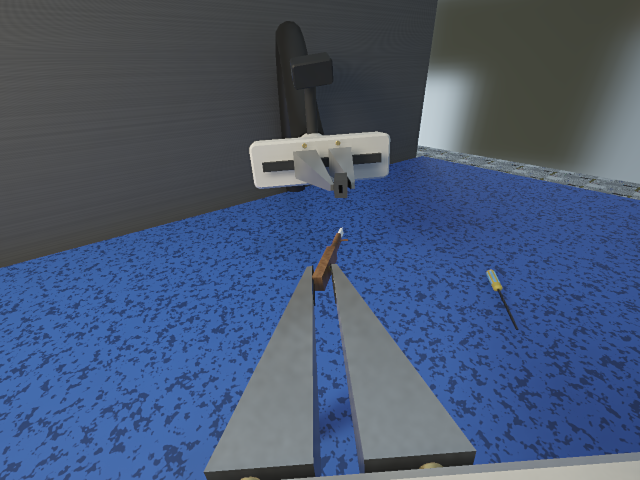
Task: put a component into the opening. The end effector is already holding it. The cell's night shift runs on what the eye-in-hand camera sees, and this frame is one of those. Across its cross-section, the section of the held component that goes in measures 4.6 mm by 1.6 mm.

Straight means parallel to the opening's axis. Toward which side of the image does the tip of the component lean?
Right
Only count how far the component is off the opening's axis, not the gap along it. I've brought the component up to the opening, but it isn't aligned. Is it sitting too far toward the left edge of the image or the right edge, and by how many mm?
The right edge, 1.6 mm
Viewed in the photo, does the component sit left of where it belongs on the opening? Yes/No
No
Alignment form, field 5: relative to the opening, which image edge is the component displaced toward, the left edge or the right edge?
Right edge
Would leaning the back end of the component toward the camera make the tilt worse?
No
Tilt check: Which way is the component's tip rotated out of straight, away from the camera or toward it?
The tip is rotated 3° toward the camera.
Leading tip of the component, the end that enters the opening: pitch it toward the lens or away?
Away
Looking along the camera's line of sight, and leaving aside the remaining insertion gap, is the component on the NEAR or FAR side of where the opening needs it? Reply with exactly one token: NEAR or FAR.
FAR
